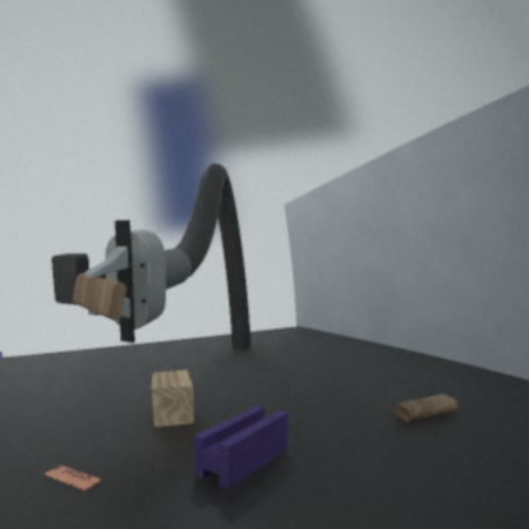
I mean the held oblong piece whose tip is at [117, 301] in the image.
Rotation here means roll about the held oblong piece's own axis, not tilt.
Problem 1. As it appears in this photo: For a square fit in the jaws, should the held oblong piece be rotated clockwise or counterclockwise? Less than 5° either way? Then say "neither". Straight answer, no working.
counterclockwise
